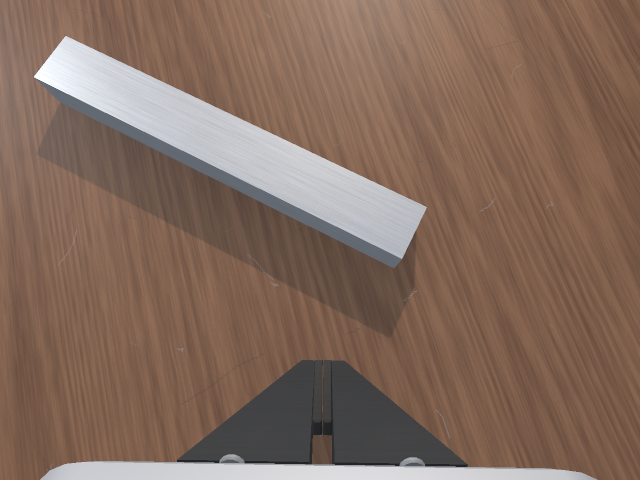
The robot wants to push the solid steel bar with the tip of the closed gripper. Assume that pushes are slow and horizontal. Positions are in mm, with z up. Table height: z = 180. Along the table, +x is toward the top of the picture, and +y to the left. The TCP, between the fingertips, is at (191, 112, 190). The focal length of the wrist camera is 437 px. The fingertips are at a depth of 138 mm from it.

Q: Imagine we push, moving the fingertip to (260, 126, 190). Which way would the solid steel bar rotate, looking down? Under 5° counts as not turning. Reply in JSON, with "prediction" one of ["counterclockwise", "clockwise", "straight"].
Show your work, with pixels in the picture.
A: The push goes from (323, 365) to (281, 163).
In the picture, it goes mostly up.
The center of mass is at (226, 149).
The push's line passes right of the center of mass.
Pushing up, right of the center of mass, turns it counterclockwise.
Answer: {"prediction": "counterclockwise"}

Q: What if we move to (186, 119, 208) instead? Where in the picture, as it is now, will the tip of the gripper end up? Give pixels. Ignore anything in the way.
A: (295, 385)

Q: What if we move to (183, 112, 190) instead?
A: (323, 393)
